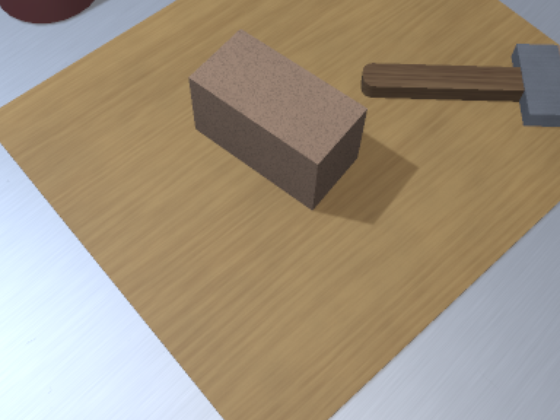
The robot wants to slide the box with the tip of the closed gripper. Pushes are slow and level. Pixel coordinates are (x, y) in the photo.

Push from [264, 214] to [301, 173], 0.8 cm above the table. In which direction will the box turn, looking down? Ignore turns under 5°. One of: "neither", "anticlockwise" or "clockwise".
anticlockwise
